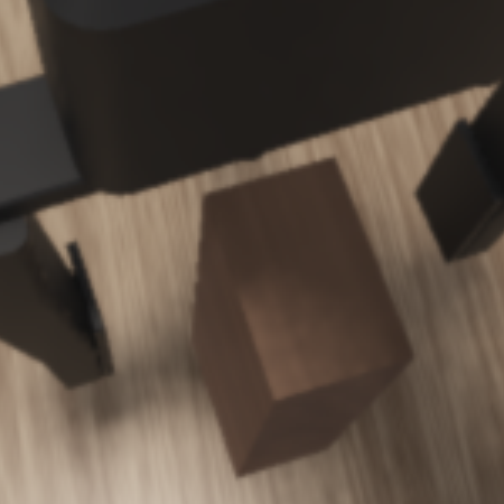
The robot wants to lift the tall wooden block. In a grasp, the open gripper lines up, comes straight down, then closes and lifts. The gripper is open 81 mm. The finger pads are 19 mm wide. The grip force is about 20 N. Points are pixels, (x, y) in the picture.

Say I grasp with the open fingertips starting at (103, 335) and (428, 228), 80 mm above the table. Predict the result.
It's held firmly, and lifts cleanly.
